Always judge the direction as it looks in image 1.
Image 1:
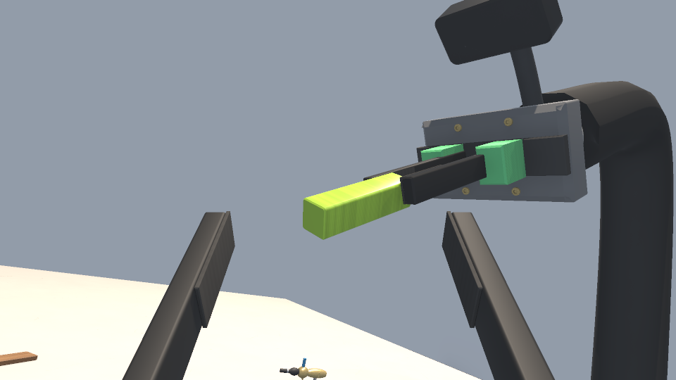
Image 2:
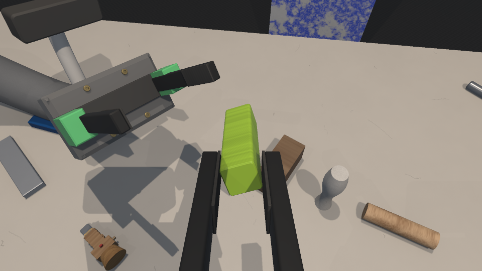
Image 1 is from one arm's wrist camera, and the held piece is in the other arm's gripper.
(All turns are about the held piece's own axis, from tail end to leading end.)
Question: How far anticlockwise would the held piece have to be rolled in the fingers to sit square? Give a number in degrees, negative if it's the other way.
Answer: 18

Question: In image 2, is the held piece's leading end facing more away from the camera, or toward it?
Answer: Away
